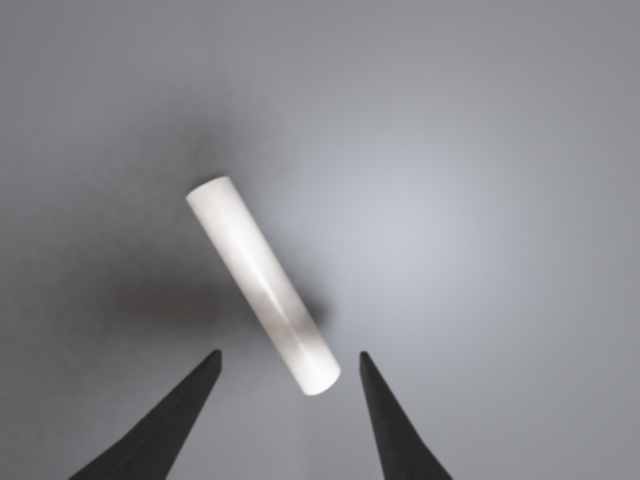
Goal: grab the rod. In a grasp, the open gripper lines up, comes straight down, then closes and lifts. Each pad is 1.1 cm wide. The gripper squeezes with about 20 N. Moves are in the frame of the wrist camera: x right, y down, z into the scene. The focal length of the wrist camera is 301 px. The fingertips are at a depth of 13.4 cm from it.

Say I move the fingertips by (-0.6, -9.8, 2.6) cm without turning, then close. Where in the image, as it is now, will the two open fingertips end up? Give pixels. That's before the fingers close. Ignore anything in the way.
(227, 156) and (342, 158)

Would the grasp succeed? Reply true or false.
false
